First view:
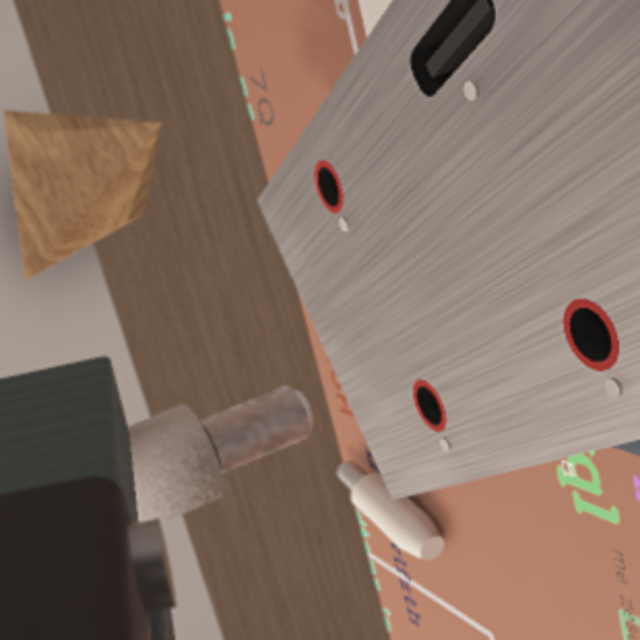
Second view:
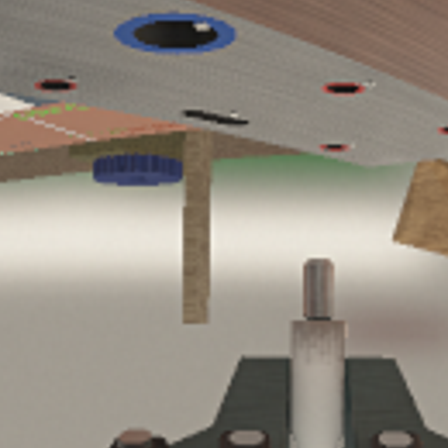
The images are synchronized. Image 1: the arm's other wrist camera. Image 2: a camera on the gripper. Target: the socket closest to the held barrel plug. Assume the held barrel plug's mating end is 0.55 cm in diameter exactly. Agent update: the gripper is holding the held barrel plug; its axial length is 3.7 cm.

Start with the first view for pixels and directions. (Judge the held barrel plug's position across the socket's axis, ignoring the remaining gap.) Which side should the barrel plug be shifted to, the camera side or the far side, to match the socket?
The far side, 1 mm.
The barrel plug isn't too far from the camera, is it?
No, it isn't.
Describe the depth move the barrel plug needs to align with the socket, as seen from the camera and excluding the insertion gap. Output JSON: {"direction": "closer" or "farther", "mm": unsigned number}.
{"direction": "farther", "mm": 1}
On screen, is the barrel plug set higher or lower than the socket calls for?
higher
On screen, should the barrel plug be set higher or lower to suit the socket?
lower
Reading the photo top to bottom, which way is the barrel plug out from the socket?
Toward the top
